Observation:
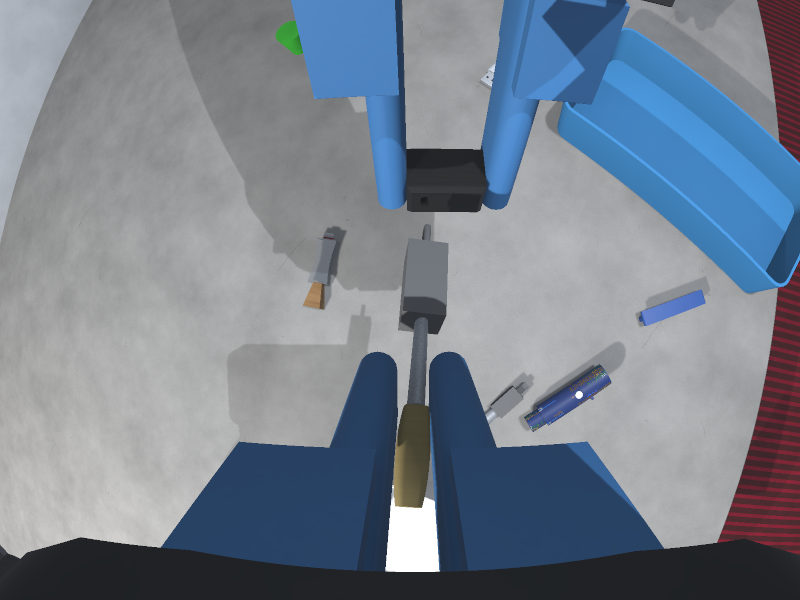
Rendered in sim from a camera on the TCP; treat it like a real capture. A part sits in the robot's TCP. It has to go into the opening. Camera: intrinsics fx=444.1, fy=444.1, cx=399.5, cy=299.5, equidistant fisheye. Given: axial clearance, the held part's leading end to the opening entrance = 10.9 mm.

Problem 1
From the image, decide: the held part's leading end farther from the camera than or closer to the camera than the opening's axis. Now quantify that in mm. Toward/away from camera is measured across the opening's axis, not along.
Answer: Closer, 2.3 mm
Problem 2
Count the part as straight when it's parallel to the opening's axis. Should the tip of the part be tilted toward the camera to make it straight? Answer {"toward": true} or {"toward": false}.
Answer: {"toward": true}
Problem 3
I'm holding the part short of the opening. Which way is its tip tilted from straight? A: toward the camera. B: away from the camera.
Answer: B
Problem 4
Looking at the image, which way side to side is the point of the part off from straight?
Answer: Right
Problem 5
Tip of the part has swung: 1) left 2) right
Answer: 2
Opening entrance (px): (424, 201)
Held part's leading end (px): (426, 229)
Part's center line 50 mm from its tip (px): (416, 390)
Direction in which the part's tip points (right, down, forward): [0.08, -0.88, 0.47]
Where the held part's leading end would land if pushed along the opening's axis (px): (426, 198)
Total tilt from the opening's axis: 11°
